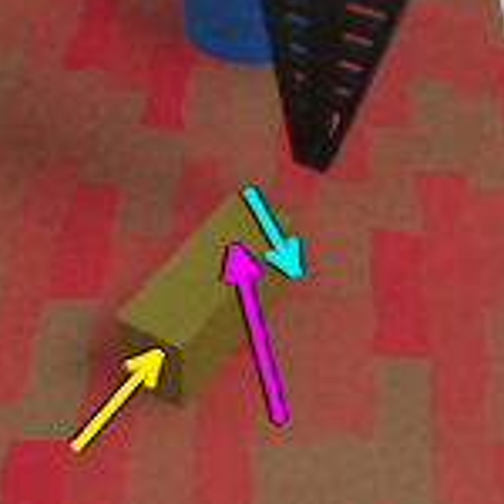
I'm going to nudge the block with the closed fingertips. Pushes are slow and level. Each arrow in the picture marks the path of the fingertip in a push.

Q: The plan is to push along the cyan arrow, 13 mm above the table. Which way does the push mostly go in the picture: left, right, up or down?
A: down

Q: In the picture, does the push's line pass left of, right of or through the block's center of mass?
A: Right of it

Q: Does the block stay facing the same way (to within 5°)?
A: No.
